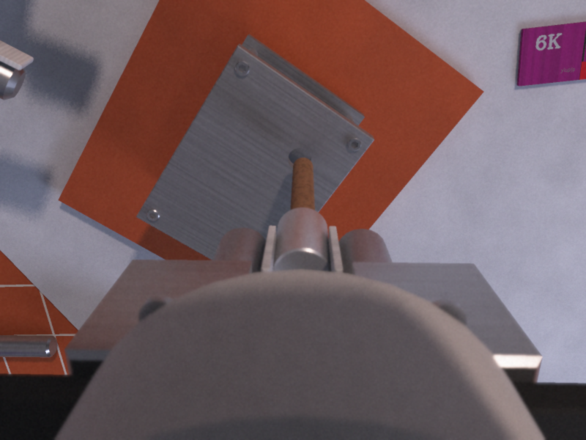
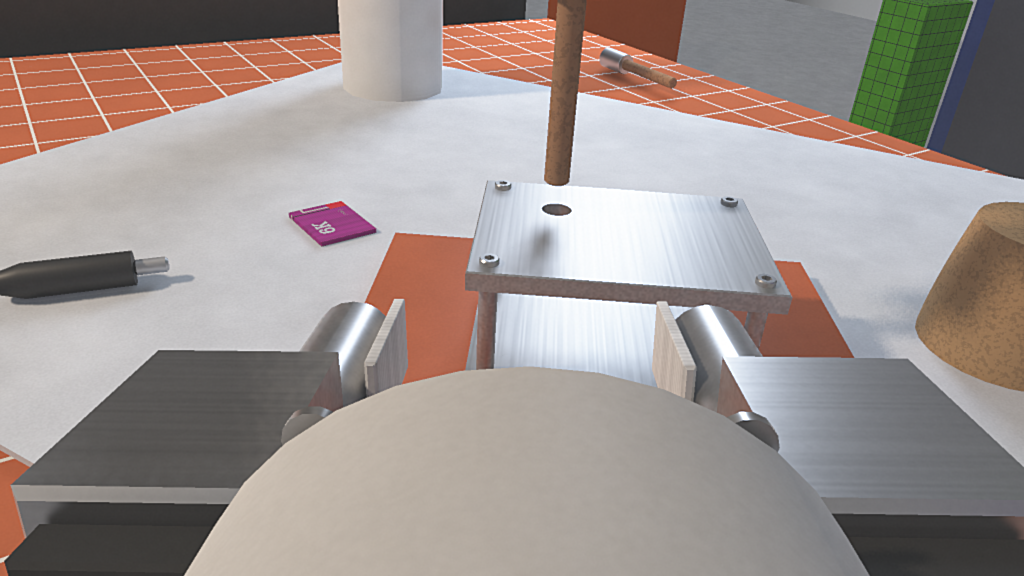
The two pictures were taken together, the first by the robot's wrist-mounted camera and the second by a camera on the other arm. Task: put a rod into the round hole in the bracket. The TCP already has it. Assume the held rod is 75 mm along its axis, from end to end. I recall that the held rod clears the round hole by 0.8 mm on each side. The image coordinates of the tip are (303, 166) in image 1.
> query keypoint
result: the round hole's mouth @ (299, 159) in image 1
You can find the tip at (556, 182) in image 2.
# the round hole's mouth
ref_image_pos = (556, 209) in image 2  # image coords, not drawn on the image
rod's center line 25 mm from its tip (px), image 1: (302, 192)
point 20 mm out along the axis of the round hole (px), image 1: (298, 178)
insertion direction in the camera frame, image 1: [0.02, -0.44, 0.90]
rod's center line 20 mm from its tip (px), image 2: (562, 115)
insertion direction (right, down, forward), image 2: [-0.05, 0.86, 0.51]
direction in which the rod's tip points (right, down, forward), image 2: [-0.05, 0.86, 0.51]
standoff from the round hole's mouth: 8 mm
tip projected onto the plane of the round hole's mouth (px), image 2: (554, 207)
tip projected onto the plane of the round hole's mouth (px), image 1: (303, 159)
